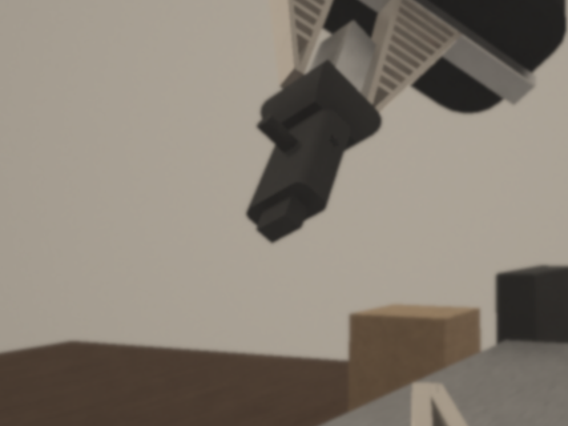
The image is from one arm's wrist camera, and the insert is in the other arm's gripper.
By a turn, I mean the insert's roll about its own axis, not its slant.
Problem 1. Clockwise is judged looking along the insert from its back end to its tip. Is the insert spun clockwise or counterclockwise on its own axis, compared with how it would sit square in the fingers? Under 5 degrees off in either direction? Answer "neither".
Counterclockwise

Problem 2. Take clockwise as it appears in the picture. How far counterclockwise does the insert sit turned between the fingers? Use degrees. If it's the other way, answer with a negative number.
-14
